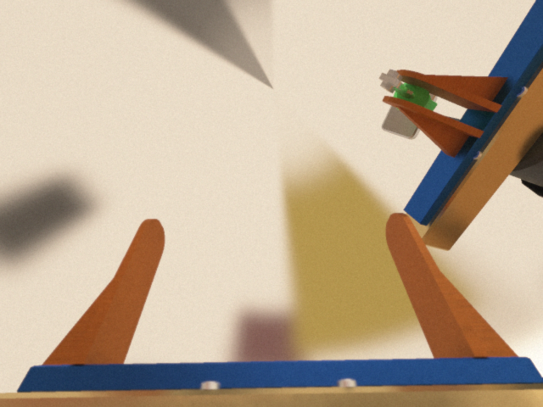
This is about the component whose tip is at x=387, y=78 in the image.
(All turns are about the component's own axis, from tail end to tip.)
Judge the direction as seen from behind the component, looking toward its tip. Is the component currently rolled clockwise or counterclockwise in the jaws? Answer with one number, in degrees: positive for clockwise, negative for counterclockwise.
-7
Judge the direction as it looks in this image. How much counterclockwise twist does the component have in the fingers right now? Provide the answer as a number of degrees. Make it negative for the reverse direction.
-7
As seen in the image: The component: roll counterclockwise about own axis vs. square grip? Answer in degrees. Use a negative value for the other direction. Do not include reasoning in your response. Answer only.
-7
